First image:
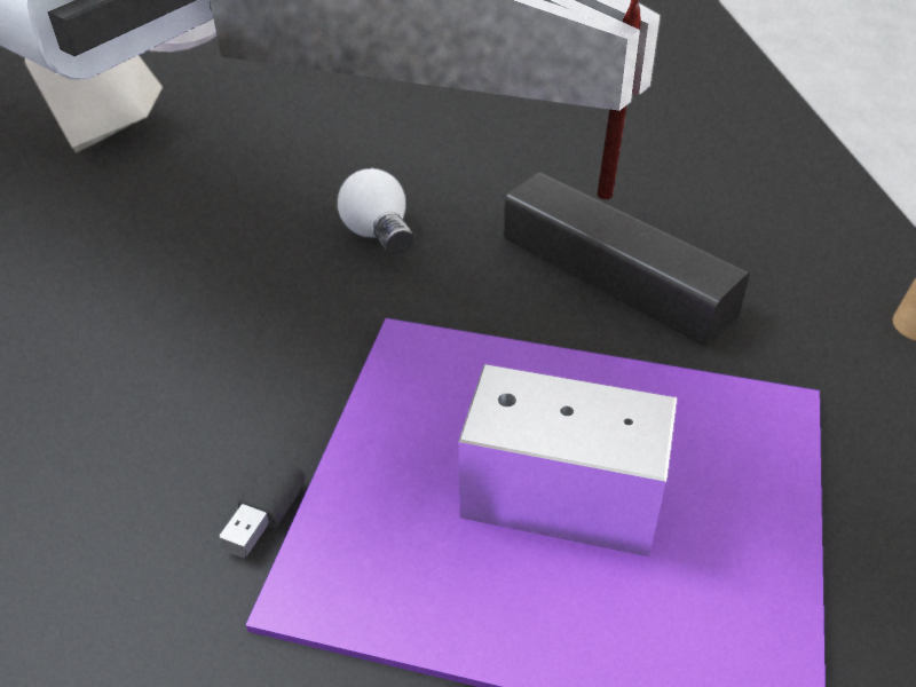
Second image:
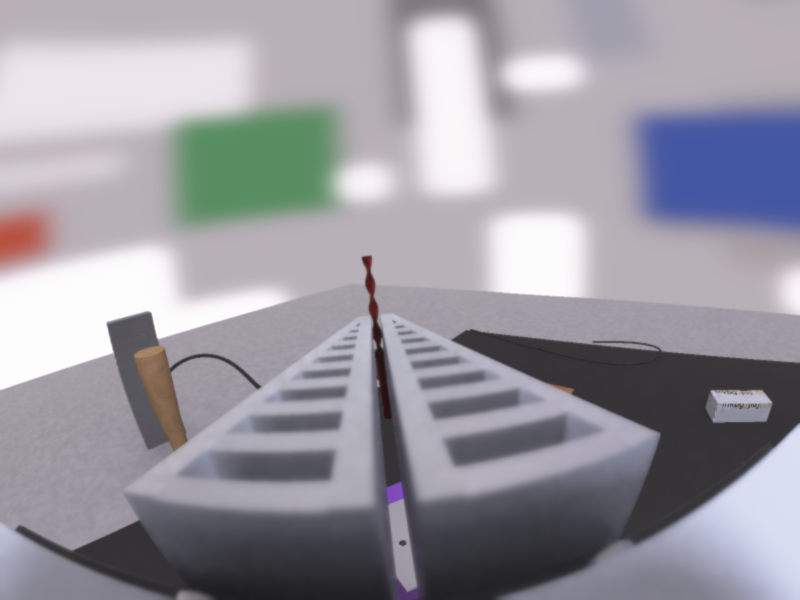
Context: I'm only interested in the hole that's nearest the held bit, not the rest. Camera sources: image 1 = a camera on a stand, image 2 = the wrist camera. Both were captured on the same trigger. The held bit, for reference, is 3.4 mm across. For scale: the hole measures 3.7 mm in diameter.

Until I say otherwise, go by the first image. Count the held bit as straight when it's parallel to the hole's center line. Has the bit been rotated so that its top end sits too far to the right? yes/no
yes
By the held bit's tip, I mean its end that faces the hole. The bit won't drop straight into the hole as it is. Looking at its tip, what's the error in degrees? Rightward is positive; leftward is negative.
-2°
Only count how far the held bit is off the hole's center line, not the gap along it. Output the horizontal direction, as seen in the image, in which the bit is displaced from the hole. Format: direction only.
right
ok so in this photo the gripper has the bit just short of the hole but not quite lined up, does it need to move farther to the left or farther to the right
farther to the left
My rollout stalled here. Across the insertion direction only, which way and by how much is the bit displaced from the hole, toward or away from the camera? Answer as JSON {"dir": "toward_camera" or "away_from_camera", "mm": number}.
{"dir": "toward_camera", "mm": 2.3}
